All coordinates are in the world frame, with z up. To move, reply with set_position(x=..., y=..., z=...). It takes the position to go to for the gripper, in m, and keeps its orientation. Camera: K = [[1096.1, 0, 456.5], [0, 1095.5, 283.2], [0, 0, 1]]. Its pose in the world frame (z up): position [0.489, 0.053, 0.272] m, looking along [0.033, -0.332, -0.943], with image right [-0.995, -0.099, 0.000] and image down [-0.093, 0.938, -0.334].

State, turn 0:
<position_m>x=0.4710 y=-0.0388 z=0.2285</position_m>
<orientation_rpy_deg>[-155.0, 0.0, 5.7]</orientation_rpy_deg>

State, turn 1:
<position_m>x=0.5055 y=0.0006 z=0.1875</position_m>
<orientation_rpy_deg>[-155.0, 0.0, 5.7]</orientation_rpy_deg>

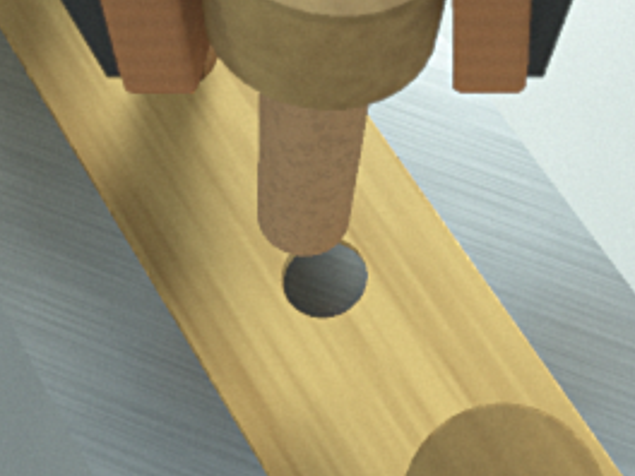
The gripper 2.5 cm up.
set_position(x=0.5055, y=0.0006, z=0.2125)
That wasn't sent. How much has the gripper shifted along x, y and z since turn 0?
x=0.0345 y=0.0394 z=-0.0410
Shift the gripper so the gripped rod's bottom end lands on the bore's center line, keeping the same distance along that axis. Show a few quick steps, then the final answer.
Now at x=0.5055 y=0.0006 z=0.1875
Move by x=0.0001 y=-0.0002 z=0.0000
x: 0.5055 + 0.0001 = 0.5056
y: 0.0006 - 0.0002 = 0.0004
z: 0.1875 + 0.0000 = 0.1875
Answer: set_position(x=0.5056, y=0.0004, z=0.1875)
